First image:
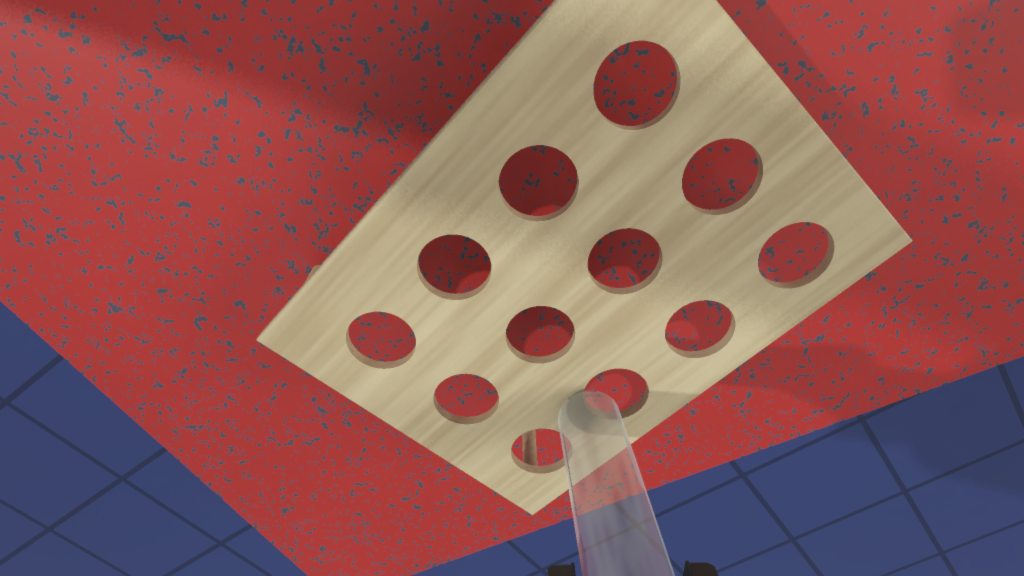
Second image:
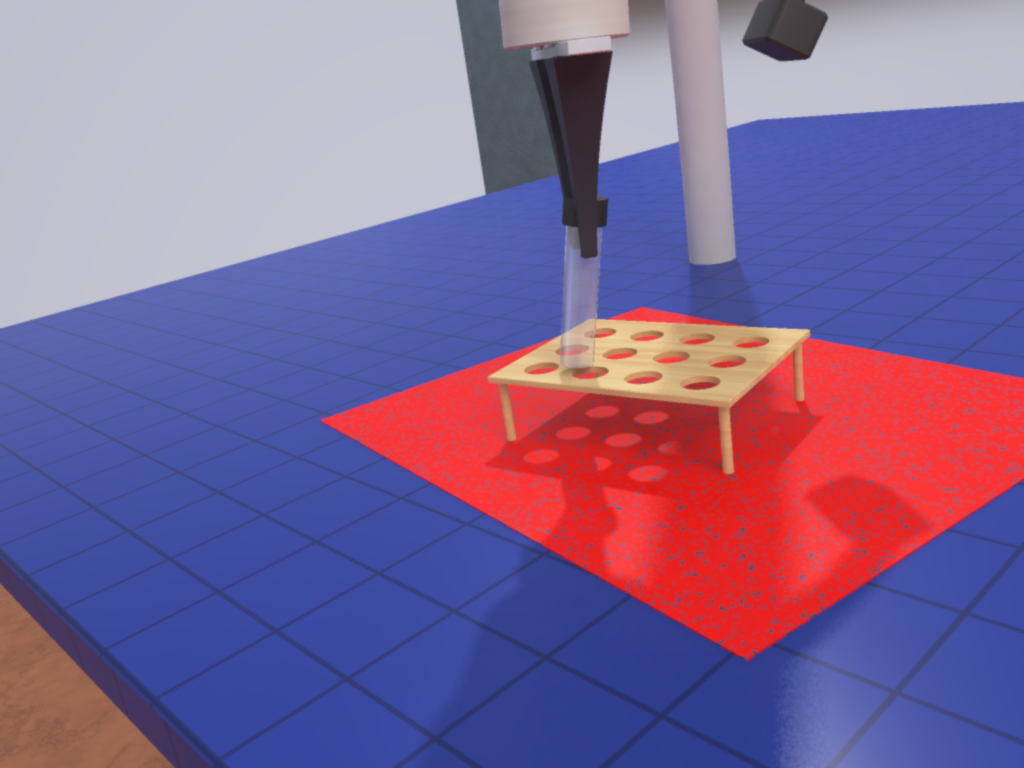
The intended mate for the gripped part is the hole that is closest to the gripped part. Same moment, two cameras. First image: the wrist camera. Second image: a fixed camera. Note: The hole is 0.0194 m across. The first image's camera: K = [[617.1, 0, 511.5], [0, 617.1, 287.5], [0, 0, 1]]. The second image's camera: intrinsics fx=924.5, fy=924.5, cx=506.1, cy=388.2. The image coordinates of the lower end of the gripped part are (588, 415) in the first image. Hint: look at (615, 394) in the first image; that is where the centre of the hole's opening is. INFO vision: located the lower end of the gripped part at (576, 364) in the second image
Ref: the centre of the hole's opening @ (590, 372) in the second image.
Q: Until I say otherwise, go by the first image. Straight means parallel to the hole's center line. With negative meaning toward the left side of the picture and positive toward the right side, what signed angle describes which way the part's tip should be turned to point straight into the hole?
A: +2°
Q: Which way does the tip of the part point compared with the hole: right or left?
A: Left
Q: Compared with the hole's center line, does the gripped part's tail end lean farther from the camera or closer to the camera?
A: closer
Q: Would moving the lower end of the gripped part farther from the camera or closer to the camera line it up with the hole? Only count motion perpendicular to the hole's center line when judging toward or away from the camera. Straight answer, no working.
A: closer
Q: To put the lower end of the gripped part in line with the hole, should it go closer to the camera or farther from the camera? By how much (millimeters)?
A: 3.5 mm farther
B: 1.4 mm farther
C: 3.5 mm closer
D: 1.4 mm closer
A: C
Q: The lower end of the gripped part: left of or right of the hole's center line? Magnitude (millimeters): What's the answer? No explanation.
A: 9.2 mm left
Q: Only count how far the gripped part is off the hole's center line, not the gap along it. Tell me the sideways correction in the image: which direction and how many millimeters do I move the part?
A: Right, 9.2 mm
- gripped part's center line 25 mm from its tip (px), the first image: (601, 468)
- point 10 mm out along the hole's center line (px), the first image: (621, 417)
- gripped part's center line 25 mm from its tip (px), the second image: (579, 319)
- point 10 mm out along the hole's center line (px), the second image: (588, 354)
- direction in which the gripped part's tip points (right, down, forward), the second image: [-0.03, 0.95, 0.32]
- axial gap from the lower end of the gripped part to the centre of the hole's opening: 2.9 mm
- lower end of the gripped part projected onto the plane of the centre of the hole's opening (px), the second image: (577, 369)
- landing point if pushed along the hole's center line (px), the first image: (587, 409)
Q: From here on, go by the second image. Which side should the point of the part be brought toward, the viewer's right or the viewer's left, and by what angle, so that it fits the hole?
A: The viewer's right, 10°
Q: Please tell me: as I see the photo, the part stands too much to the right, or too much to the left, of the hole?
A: Too much to the left
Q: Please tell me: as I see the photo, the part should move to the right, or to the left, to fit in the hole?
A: To the right
